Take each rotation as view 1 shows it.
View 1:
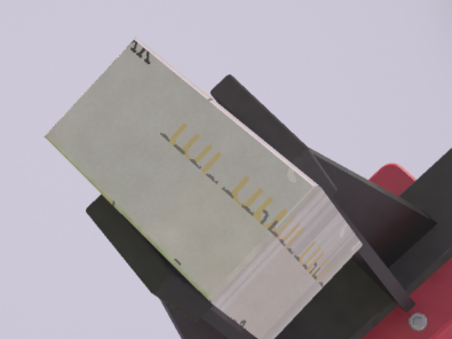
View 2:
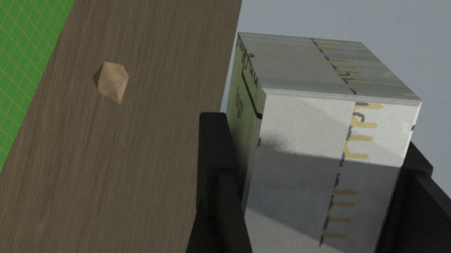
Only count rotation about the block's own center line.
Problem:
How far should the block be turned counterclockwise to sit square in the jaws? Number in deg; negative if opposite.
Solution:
-4

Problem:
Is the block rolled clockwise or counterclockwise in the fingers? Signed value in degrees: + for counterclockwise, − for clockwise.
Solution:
4
